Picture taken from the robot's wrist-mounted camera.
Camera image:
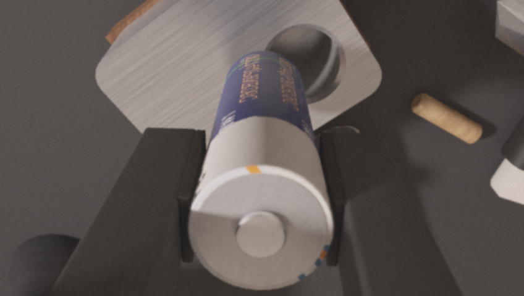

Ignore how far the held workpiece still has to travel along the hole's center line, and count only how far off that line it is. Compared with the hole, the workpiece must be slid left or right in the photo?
Right

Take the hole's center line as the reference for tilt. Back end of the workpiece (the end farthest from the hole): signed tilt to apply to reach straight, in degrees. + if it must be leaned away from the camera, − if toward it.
5°

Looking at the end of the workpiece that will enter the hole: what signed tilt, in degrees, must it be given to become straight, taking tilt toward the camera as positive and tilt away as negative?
5°

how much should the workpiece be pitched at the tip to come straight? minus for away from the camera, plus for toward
+5°
